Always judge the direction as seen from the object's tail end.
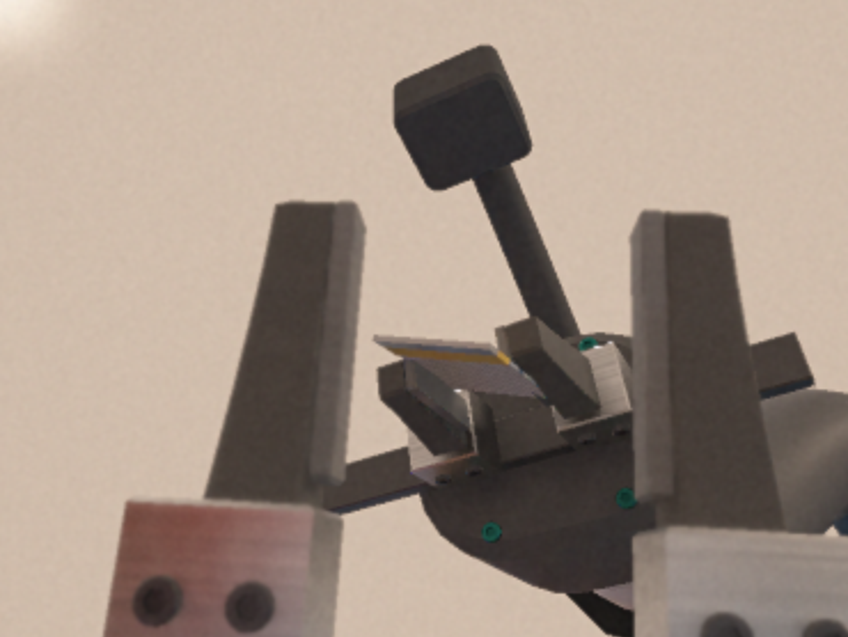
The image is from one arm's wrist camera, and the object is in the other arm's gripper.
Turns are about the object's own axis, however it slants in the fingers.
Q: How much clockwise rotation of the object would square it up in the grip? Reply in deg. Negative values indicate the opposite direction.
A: 22.4
